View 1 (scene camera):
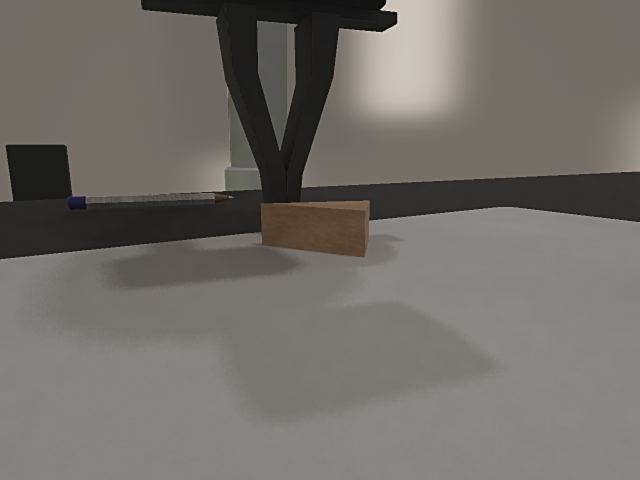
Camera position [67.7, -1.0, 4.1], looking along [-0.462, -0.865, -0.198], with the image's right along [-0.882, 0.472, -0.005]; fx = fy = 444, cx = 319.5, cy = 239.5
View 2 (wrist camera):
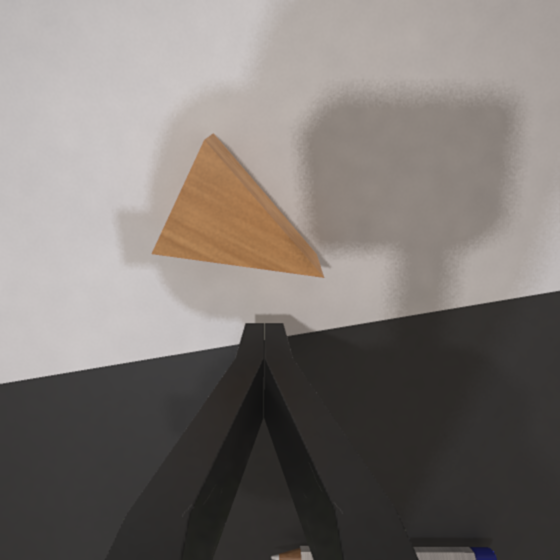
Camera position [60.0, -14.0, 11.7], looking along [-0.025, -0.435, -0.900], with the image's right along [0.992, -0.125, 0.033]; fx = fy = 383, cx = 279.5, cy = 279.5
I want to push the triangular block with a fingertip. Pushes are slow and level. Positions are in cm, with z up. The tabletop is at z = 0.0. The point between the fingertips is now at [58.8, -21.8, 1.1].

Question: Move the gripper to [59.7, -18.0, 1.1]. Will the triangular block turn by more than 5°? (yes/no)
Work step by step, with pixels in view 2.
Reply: The push goes from [264, 352] to [276, 243].
In view 2, it goes mostly up.
The center of mass is at [231, 218].
The push's line passes right of the center of mass.
Pushing up, right of the center of mass, turns it counterclockwise.
Answer: yes

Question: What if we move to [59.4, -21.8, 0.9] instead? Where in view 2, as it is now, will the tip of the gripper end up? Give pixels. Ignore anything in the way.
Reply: [280, 346]

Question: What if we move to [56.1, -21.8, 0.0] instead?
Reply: [189, 343]

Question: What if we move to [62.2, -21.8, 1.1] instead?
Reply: [364, 339]

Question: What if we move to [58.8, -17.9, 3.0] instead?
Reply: [241, 272]
